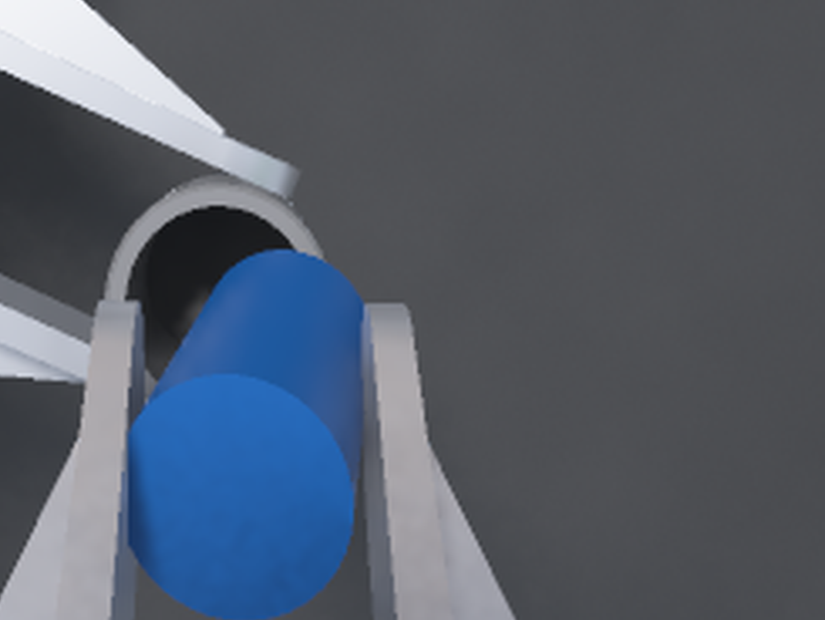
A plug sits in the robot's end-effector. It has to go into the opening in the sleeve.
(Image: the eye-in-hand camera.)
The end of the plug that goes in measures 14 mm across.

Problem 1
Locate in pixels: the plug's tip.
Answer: (287,335)

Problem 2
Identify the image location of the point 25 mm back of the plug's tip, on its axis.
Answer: (238,481)

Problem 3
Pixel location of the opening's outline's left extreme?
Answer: (125,304)

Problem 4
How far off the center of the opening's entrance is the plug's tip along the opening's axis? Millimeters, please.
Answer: Unclear from nearly end-on: probably 0 to 6 mm. A look from the side would help.

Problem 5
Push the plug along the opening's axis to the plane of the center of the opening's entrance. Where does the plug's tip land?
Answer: (286,332)

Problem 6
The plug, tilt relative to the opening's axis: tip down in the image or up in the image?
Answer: Up

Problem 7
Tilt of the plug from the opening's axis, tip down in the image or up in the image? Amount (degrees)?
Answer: Up, 13°

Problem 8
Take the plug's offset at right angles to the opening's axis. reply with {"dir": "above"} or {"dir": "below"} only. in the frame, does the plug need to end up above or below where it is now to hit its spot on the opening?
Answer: {"dir": "above"}

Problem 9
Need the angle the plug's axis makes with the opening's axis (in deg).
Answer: 16°
